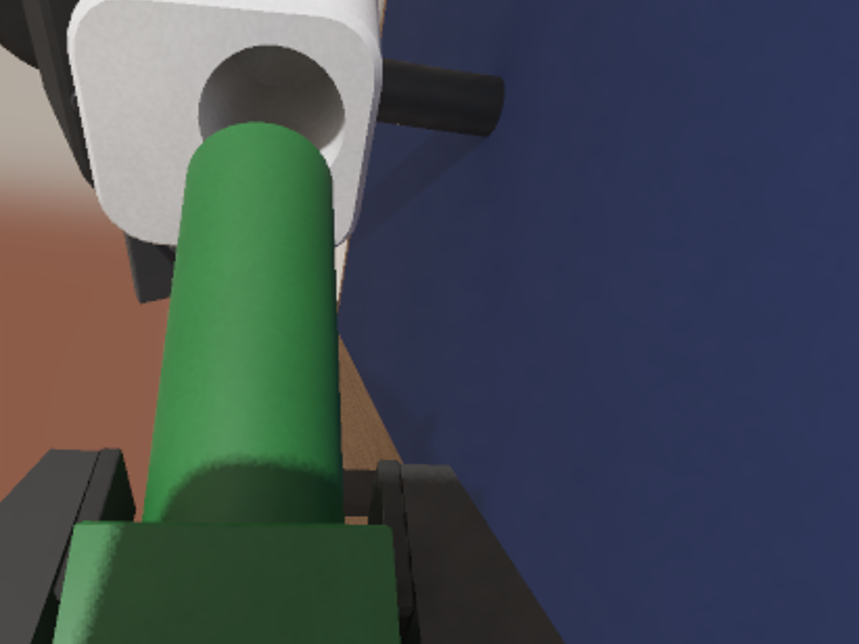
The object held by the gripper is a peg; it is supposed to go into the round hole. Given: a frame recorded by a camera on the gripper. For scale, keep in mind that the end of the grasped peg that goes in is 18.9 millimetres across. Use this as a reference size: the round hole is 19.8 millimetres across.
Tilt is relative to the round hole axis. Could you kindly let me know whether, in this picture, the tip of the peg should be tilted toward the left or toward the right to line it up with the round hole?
The tip should be tilted toward the right.
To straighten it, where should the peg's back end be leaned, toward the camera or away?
It should be leaned toward the camera.
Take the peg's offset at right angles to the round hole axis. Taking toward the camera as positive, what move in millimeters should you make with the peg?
3.3 mm
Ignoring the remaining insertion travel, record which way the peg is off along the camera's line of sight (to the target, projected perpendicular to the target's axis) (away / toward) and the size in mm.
Away, 3.3 mm
